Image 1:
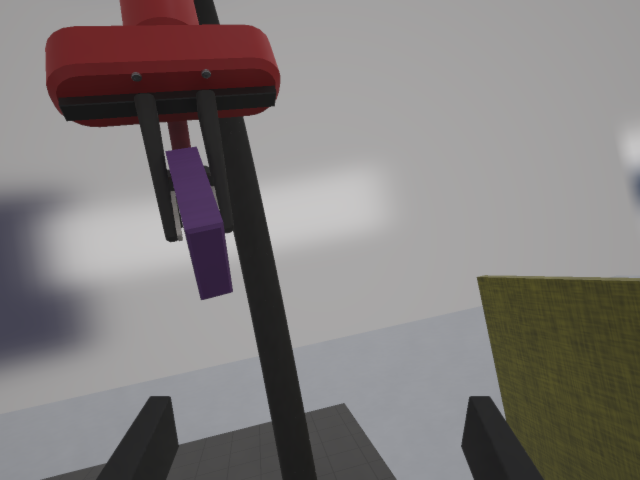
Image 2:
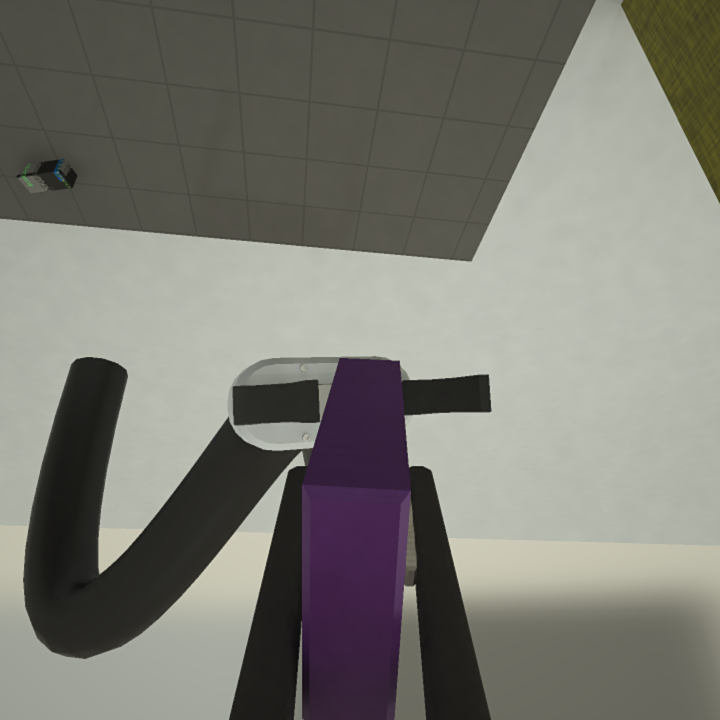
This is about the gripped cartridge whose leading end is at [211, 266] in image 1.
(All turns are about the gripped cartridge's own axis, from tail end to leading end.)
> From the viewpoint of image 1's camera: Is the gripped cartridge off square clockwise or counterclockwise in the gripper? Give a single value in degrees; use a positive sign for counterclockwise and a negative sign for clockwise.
2
